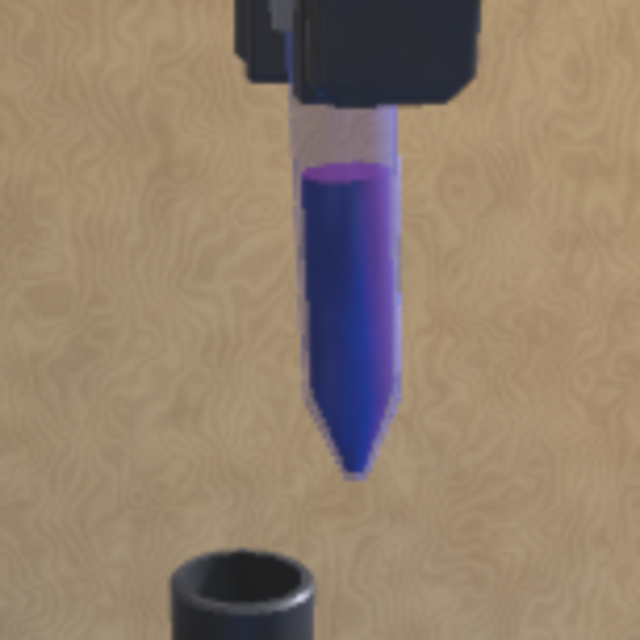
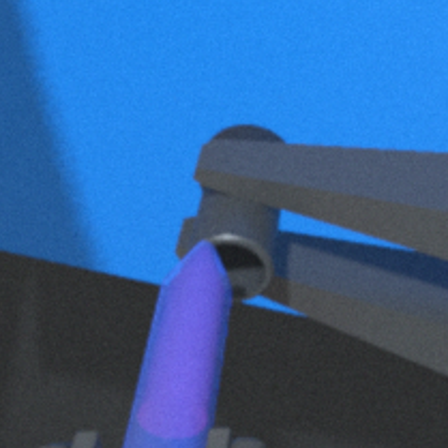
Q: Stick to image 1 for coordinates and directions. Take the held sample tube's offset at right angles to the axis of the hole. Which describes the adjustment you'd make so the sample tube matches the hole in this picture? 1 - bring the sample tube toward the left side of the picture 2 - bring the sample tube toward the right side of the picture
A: 1

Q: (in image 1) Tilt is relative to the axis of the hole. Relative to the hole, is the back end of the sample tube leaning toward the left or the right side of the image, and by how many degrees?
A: Toward the left side, 4 degrees

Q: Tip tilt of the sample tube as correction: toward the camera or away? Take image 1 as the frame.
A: As correction, the tip should be tilted 2° toward the camera.

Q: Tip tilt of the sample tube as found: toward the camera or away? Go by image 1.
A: As found, the tip is tilted 2° away from the camera.

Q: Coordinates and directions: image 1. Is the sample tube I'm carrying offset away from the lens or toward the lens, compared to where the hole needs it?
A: It's offset away from the lens.

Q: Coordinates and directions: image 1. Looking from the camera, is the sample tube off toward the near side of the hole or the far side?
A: Far side

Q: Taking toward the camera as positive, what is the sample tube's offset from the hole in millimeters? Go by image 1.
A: -5.1 mm
